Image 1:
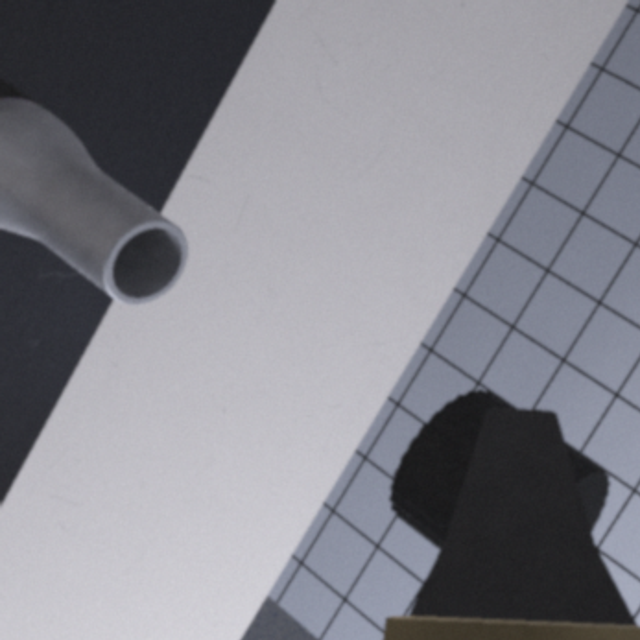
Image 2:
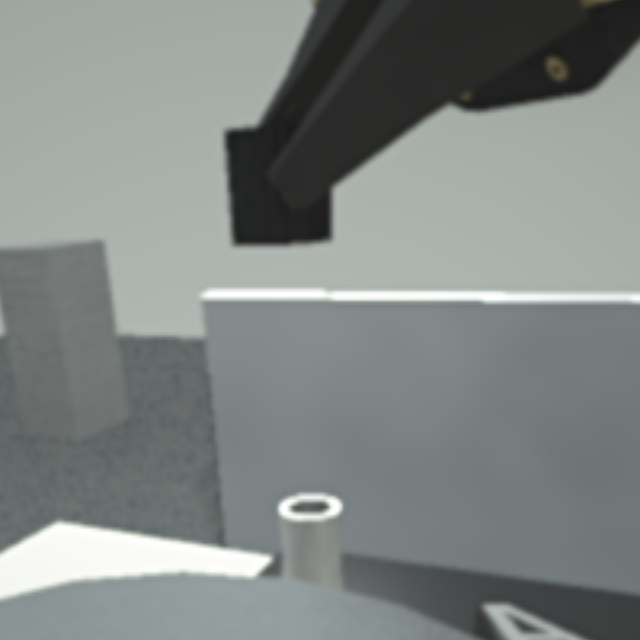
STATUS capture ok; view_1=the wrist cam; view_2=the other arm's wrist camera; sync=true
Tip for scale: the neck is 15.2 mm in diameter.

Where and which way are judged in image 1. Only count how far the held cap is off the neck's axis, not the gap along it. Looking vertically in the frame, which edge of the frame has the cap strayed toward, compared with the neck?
The top edge

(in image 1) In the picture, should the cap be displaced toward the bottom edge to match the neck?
Yes

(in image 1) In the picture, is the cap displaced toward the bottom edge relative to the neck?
No

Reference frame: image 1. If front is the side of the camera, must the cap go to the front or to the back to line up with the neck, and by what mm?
To the front, 2.0 mm.

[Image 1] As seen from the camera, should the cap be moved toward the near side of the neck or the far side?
near

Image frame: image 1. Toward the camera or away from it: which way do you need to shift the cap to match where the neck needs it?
Toward
